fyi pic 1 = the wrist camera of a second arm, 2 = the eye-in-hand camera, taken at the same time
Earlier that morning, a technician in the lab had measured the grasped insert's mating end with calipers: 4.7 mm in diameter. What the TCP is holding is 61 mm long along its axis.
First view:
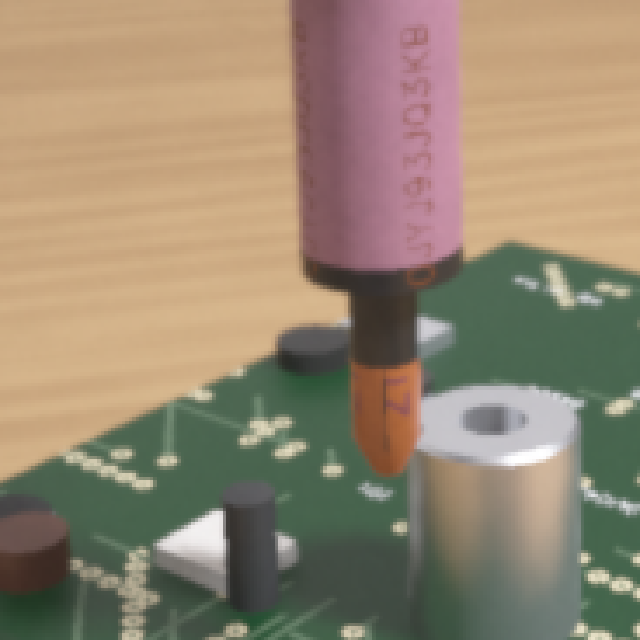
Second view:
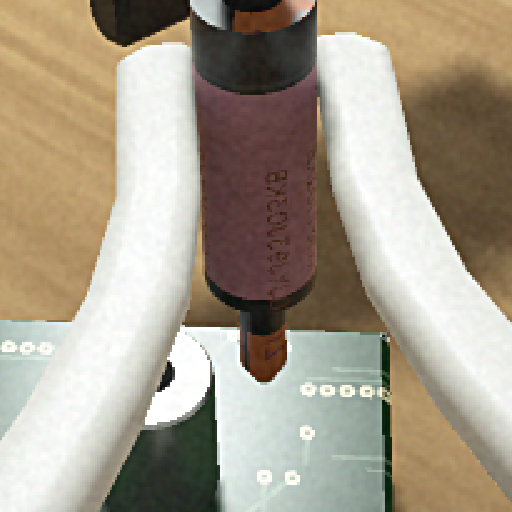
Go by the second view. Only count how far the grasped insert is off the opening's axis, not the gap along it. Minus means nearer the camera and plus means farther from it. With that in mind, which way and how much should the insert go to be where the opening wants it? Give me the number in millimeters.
+2 mm

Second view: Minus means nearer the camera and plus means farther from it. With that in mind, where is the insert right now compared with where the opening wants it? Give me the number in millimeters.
-2 mm

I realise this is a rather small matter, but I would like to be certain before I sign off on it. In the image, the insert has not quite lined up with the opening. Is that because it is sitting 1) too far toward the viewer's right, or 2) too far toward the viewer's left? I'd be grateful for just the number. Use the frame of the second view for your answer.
1

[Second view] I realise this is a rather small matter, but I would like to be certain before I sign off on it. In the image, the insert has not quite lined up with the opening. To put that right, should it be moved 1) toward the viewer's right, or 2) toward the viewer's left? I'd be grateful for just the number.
2

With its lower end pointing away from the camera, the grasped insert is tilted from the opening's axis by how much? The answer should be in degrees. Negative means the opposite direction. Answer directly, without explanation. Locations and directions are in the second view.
0
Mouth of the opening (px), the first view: (492, 419)
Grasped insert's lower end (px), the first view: (388, 468)
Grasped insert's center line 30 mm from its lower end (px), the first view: (375, 46)
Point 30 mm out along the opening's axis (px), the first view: (486, 21)
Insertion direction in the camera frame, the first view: [0.02, 0.96, 0.29]
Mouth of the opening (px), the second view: (150, 373)
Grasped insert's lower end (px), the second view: (263, 375)
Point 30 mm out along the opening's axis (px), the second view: (131, 153)
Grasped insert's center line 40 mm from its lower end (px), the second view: (254, 66)
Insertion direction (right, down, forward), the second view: [0.05, 0.85, 0.53]
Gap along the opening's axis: 0.001 m
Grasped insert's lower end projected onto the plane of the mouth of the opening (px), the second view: (263, 379)
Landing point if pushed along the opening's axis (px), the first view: (388, 477)

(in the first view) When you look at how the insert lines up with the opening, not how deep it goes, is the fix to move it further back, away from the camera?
Yes

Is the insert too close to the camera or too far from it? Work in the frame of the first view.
Too close
